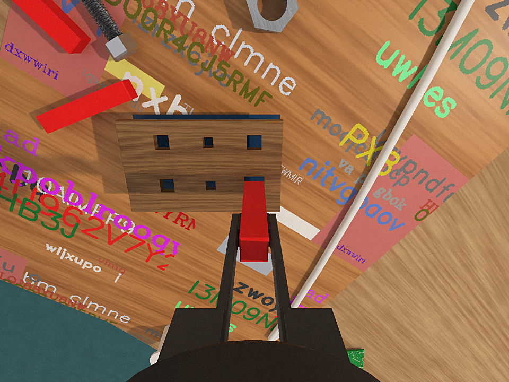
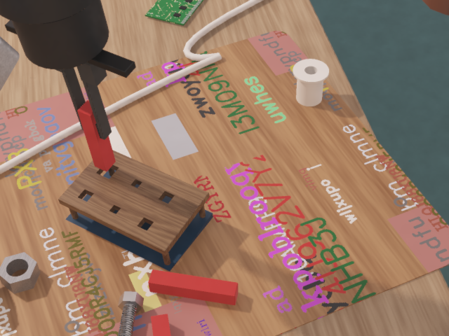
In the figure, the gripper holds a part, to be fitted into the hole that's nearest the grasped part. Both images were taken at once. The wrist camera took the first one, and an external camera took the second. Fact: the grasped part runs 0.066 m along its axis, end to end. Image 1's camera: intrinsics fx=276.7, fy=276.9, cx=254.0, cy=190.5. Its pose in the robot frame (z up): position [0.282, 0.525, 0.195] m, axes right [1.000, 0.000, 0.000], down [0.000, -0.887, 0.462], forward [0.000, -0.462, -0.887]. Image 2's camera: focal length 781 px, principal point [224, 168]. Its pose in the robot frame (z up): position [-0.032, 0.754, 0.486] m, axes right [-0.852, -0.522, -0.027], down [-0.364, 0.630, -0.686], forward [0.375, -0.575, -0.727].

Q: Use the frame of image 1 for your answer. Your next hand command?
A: It's lined up and straight, so slide it straight in.
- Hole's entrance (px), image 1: [254, 185]
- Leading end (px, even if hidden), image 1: [254, 189]
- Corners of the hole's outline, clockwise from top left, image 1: [244, 176], [264, 176], [264, 195], [244, 195]
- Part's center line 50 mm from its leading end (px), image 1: [254, 231]
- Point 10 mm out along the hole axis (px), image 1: [254, 191]
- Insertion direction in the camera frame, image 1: [0.00, -0.38, 0.92]
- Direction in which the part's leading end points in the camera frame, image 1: [0.00, -0.39, 0.92]
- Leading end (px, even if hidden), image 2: [105, 164]
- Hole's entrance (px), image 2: [107, 170]
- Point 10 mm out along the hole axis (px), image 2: [105, 162]
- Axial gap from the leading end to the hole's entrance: 7.9 mm
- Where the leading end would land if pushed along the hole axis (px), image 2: [107, 170]
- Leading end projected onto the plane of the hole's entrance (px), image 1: [254, 185]
